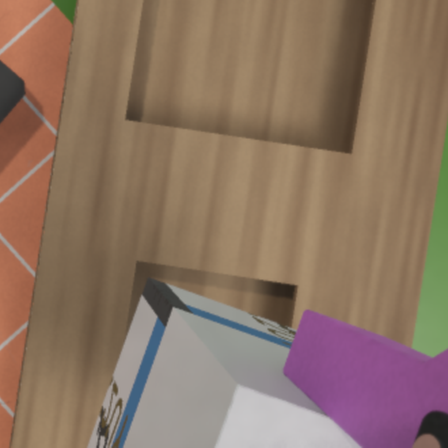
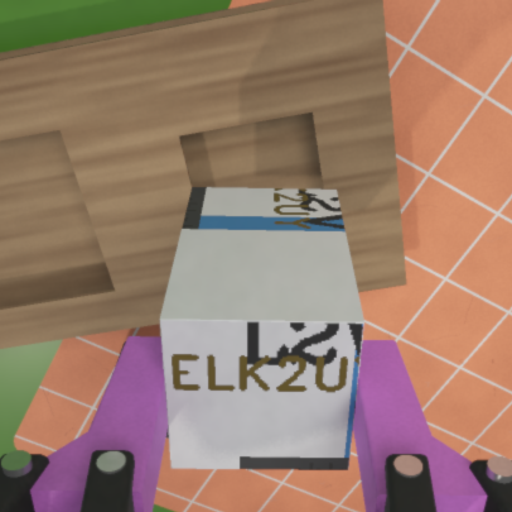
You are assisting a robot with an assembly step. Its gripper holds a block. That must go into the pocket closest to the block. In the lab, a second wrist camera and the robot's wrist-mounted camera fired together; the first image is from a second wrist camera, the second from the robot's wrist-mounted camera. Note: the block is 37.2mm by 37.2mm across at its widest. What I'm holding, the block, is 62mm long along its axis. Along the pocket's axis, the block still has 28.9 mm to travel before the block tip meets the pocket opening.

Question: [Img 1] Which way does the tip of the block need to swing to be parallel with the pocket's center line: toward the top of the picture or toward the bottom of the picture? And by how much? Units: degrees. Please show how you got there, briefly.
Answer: Tip at x=203, y=394
20 mm back along its center line: x=231, y=436
If it were straight, that would be at x=230, y=437
The difference has a component of 1.3 px toward the top of the picture
At about 5.68 px/mm, that's 1.3 / 5.68 = 0.2 mm
Its back end leans asin(0.2 / 20) = 1° that way, so its tip points toward the bottom of the picture
Answer: up, 1°
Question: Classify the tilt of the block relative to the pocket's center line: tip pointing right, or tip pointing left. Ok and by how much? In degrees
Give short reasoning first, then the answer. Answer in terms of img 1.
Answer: Tip at x=203, y=394
20 mm back along its center line: x=231, y=436
If it were straight, that would be at x=230, y=437
The difference has a component of 1.2 px right
At about 5.72 px/mm, that's 1.2 / 5.72 = 0.2 mm
Its back end leans asin(0.2 / 20) = 1° that way, so its tip points left
Answer: left, 1°
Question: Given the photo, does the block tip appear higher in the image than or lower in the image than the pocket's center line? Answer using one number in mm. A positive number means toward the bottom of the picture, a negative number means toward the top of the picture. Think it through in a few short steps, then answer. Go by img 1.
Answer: Tip at x=203, y=394, pocket at x=204, y=353
Gap along the axis ≈ 28.9 mm
Pushed straight in, it lands at x=175, y=349
Its miss has a component of 3.3 px toward the top of the picture
Scale that way ≈ 4.15 px/mm
Offset = 3.3 / 4.15 = 0.8 mm
Answer: -0.8
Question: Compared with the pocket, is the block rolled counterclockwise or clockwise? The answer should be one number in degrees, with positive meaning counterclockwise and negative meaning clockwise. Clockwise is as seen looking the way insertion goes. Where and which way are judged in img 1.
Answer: -11
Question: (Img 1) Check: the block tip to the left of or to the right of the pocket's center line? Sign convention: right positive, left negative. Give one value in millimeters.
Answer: -7.0
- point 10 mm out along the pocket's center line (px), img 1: x=215, y=367
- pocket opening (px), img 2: x=257, y=187
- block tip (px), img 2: x=263, y=252
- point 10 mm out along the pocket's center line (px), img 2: x=257, y=200
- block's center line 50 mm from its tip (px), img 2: x=261, y=362
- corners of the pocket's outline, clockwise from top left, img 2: x=178, y=136, x=312, y=112, x=330, y=234, x=208, y=254
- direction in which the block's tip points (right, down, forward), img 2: [0.00, -0.53, 0.85]
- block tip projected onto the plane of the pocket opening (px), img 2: x=262, y=208
